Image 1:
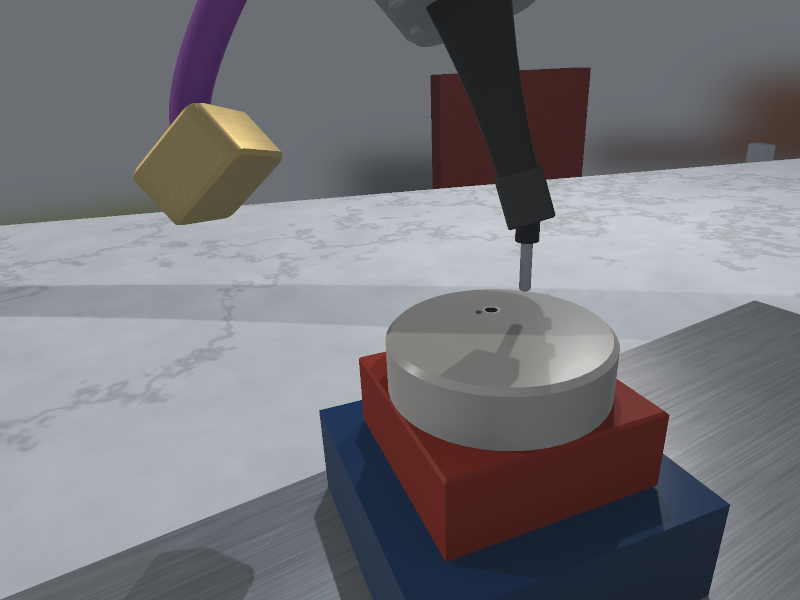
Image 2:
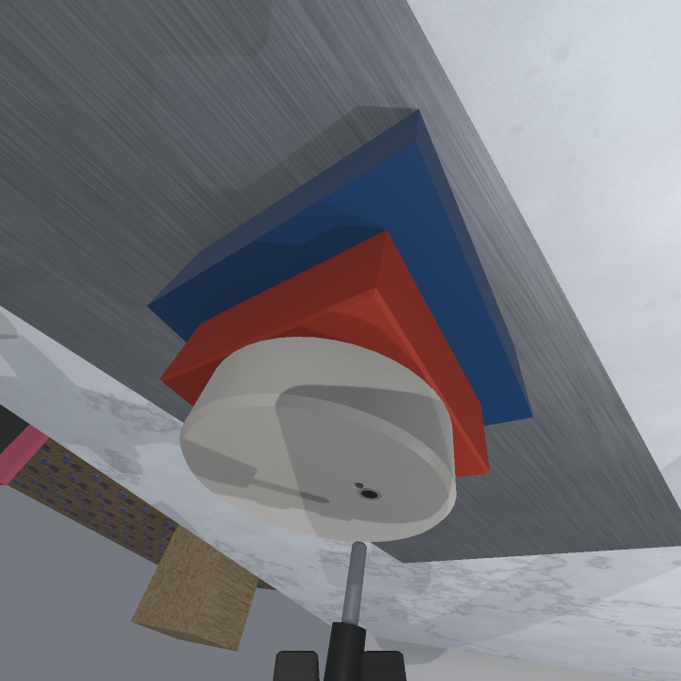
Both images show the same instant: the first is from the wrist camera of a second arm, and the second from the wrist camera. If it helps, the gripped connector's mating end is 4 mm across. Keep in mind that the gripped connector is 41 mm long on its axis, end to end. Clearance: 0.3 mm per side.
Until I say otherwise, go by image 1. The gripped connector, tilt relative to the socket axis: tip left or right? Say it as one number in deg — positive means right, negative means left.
0.0
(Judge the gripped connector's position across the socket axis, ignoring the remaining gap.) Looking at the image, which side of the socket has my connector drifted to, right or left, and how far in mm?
Right, 11.5 mm
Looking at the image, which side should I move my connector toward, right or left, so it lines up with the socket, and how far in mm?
Left, 11.5 mm
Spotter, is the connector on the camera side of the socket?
Yes
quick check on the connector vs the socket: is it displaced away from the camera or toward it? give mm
toward the camera, 0.9 mm
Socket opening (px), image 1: [491, 309]
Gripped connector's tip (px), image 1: [524, 289]
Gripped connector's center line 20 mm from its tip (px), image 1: [527, 234]
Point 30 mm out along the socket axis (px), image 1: [493, 229]
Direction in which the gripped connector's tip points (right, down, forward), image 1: [0.04, 0.92, 0.39]
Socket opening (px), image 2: [369, 494]
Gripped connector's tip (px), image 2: [359, 543]
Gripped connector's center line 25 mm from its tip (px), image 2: [344, 666]
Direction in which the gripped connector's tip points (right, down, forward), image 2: [0.18, -0.67, 0.72]
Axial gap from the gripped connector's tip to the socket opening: 0.85 cm
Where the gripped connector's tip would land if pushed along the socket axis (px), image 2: [364, 511]
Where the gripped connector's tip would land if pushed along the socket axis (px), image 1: [523, 312]
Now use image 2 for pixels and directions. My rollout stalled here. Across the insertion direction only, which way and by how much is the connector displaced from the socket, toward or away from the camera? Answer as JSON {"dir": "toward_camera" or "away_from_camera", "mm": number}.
{"dir": "away_from_camera", "mm": 11.5}
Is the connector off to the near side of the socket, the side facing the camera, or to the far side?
far
